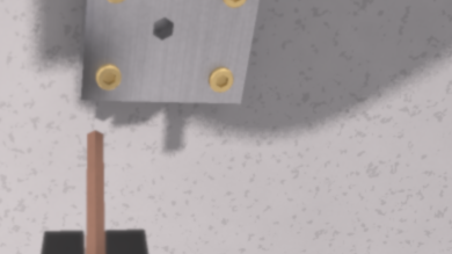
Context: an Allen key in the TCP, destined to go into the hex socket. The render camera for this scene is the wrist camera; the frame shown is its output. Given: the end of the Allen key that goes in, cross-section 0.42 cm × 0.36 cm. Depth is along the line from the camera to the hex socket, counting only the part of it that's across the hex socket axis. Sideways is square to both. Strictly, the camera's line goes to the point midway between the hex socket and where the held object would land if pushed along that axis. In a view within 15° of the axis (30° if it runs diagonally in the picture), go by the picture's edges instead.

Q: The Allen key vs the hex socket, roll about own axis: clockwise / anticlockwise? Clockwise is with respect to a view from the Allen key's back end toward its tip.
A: anticlockwise

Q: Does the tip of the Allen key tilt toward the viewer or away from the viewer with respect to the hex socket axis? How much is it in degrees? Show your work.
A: Tip at [95, 137]
30 mm back along its center line: [95, 230]
If it were straight, that would be at [116, 203]
The difference has a component of 17.6 px away from the viewer
At about 4.55 px/mm, that's 17.6 / 4.55 = 3.9 mm
Its back end leans asin(3.9 / 30) = 7° that way, so its tip points toward the viewer
Answer: toward, 7 deg

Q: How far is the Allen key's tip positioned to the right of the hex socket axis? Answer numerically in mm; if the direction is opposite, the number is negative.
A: -22.1

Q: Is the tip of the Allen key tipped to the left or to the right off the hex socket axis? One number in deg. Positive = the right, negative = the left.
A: 11

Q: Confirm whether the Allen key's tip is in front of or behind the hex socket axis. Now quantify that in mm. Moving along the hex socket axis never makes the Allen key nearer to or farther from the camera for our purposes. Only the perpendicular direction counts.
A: behind, 15.2 mm

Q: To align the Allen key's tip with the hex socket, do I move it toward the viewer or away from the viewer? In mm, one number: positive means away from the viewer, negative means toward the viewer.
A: -15.2

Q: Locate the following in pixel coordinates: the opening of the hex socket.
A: [163, 28]

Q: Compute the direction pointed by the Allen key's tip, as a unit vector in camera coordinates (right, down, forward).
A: [-0.01, -0.72, 0.69]

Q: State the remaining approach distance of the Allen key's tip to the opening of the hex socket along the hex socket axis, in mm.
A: 0.5 mm

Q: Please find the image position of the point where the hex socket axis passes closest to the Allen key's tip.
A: [163, 29]

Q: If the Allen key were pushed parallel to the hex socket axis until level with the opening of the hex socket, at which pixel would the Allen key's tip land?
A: [95, 136]
